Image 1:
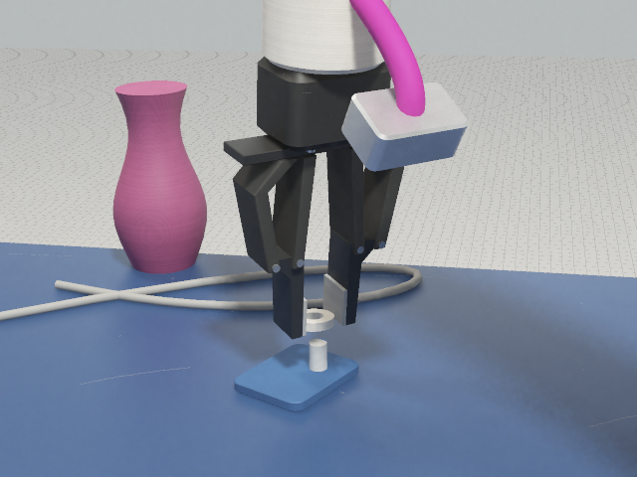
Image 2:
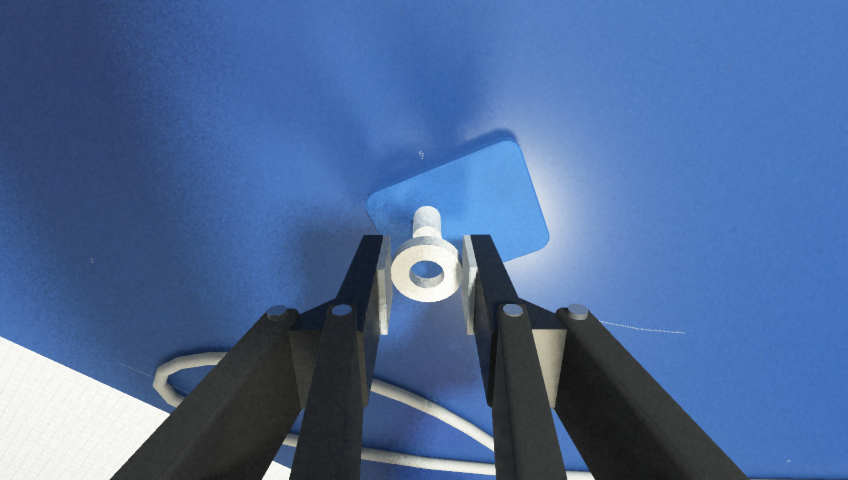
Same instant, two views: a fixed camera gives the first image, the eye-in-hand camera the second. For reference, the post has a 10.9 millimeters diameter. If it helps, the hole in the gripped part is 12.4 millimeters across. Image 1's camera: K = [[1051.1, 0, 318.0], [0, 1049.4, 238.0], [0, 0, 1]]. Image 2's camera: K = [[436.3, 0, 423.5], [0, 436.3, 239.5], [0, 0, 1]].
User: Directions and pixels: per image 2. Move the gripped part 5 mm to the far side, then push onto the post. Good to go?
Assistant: No. That move goes the wrong way. Tilt the gripped part's rear end 2° right and 3° to the near side, pivoting on its leading end. Move the gripped part 5 mm to the near side. Then guide it straight on.
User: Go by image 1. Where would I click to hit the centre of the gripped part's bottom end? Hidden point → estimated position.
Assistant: [313, 324]
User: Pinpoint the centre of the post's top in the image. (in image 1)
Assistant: [317, 342]
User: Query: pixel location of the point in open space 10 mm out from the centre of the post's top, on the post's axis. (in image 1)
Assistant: [317, 327]
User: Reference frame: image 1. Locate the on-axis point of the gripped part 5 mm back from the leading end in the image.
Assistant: [313, 316]
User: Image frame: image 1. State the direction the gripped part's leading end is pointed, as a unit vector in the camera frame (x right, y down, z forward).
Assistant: [0.01, 0.96, 0.28]
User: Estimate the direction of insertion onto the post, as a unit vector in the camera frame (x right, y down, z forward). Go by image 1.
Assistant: [0.02, 0.94, 0.34]
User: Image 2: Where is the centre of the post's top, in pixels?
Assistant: [427, 239]
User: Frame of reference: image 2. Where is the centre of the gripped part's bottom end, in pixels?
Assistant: [427, 264]
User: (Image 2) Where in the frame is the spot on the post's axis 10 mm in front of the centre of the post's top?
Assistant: [427, 253]
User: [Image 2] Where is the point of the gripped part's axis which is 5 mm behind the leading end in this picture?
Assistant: [426, 273]
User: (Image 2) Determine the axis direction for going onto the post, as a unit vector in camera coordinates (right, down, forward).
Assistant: [0.00, -0.51, 0.86]
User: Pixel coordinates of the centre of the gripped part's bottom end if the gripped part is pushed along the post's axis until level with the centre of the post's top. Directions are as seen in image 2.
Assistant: [427, 250]
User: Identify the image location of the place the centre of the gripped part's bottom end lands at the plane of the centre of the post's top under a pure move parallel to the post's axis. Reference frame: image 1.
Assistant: [313, 339]
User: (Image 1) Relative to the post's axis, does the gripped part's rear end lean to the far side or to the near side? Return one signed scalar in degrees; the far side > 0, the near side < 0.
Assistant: +4
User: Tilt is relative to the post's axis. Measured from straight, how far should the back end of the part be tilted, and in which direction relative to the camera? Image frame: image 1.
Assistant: 4°, toward the camera
